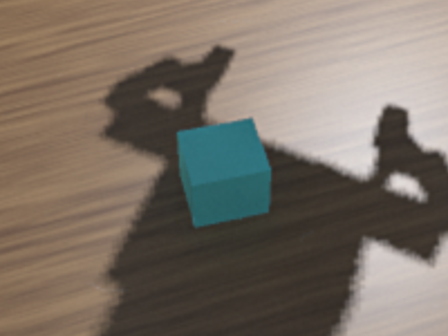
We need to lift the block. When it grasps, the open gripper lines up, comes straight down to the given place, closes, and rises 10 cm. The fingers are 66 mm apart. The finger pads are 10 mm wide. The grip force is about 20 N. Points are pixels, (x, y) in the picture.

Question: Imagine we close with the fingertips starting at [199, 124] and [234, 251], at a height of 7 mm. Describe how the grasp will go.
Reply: It's held firmly, and lifts cleanly.
